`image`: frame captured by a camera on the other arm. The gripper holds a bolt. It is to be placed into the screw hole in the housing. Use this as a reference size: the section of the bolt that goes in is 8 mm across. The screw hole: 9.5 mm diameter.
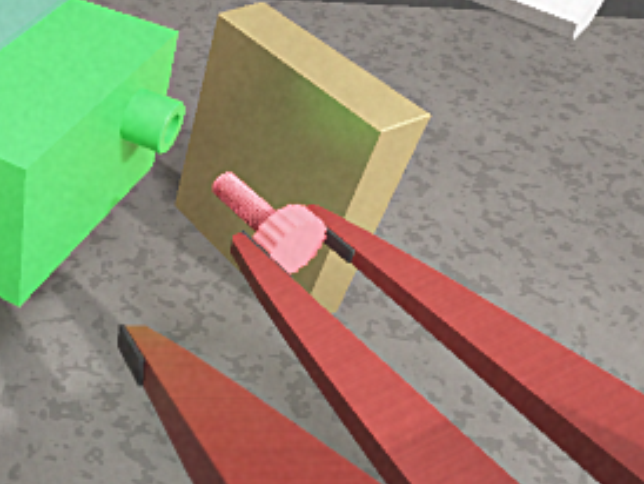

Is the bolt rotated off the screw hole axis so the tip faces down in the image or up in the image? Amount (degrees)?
15° up

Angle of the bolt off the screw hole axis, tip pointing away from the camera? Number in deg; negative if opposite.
26

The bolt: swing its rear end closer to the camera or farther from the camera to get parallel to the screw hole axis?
farther

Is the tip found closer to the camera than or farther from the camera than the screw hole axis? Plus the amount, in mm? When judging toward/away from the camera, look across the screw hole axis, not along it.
Can't tell exactly from this view: probably between 12.0 mm closer and 1.0 mm closer. I'd look again from closer, or from another side.

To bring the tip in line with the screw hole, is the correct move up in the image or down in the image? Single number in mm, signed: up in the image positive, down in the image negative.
9.6

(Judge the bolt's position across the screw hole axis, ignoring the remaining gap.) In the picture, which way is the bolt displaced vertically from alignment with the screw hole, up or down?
Down

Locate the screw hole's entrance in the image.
(172,128)

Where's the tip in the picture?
(222,183)

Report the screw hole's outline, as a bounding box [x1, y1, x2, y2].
[164, 113, 179, 143]

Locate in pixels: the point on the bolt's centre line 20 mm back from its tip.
(265,221)

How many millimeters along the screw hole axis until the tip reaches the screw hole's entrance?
23.2 mm

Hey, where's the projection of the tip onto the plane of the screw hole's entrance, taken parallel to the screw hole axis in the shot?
(153,155)

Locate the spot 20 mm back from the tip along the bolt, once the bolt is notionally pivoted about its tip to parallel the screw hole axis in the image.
(287,208)
